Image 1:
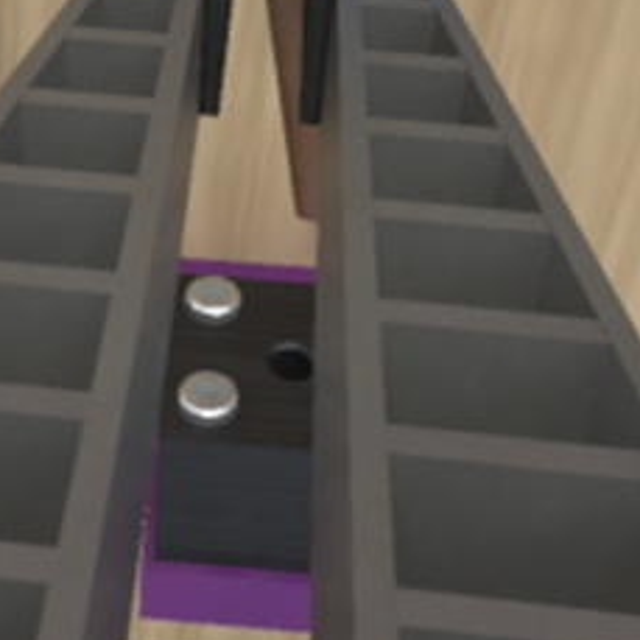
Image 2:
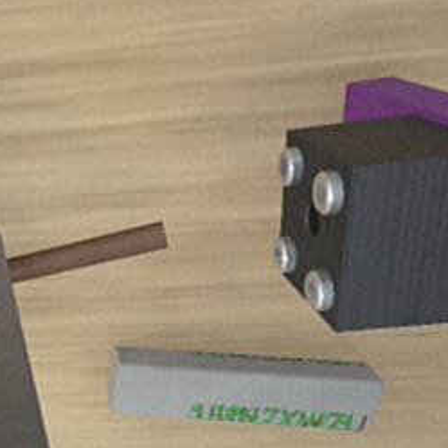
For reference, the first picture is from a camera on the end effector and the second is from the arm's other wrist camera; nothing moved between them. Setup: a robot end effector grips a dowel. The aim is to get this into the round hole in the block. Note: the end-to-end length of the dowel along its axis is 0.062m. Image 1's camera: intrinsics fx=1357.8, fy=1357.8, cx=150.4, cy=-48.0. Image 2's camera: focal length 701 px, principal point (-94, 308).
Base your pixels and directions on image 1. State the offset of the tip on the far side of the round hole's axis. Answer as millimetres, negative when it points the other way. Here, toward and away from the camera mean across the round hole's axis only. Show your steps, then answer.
Image 1: tip at (317, 209), round hole at (291, 362)
Image 2: tip at (165, 234), round hole at (311, 220)
Let g be the gap along the axis, d the offset away from image 1's camera, and s the offset to the right in image 1
s ≈ 1.1 mm
In image 1 it looks 16.9 mm out along the axis: 0.71 g + 0.7 d = 16.9
In image 2 it looks 23.0 mm out along the axis: 0.94 g + 0.31 d - 0.15 s = 23.0
Solving: g = 25.1 mm, d = -1.3 mm
Final answer: -1.3
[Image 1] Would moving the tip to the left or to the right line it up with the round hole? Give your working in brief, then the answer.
Tip at (317, 209), round hole at (291, 362)
Gap along the axis ≈ 25.2 mm
Pushed straight in, it lands at (300, 372)
Its miss has a component of 9.3 px to the right
Scale that way ≈ 8.25 px/mm
Offset = 9.3 / 8.25 = 1.1 mm
Final answer: left
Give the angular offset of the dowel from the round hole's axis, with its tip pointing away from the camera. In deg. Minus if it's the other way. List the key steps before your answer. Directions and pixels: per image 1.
If it were straight, the dowel would be seen about 51° from end-on
It's seen about 58° from end-on
Its rear end leans 58 - 51 = 7° further from the camera, so its tip points nearer to the camera
Final answer: -7
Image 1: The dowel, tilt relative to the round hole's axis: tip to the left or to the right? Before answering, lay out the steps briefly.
Tip at (317, 209)
20 mm back along its center line: (296, 50)
If it were straight, that would be at (333, 60)
The difference has a component of 37.7 px to the left
At about 9.41 px/mm, that's 37.7 / 9.41 = 4.0 mm
Its rear end leans asin(4.0 / 20) = 12° that way, so its tip points to the right
Final answer: right
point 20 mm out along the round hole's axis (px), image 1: (304, 235)
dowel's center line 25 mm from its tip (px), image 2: (31, 266)
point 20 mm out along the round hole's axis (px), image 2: (193, 233)
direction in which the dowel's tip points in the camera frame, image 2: [0.91, -0.21, -0.36]
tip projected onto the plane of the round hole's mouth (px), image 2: (315, 217)
